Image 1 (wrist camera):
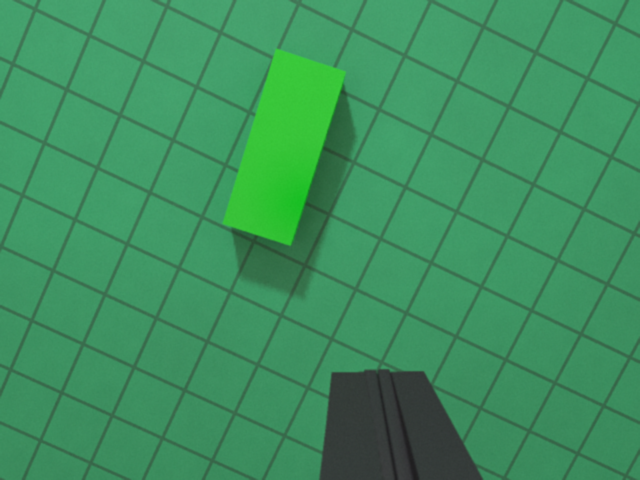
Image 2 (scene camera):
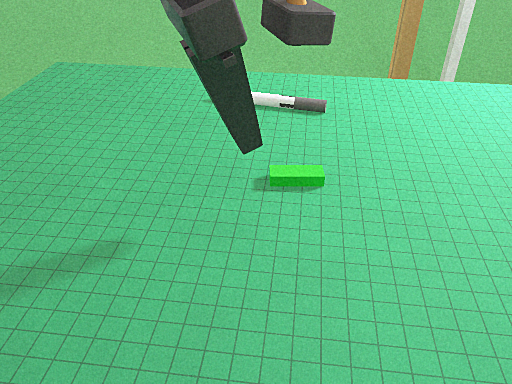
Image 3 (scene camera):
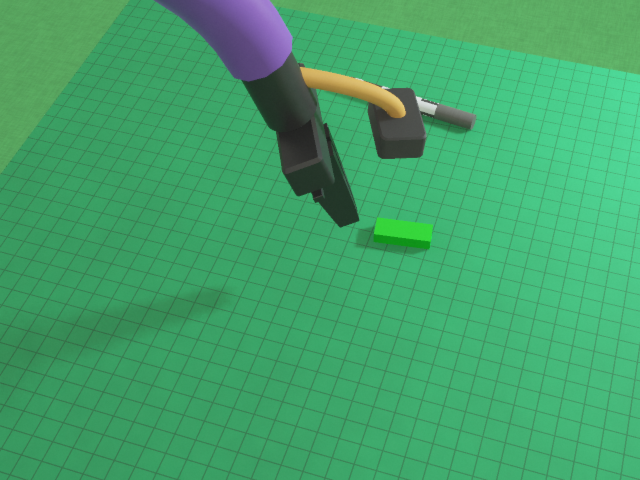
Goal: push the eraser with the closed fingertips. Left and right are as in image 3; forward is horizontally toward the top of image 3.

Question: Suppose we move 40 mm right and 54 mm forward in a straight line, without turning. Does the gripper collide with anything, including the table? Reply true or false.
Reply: false
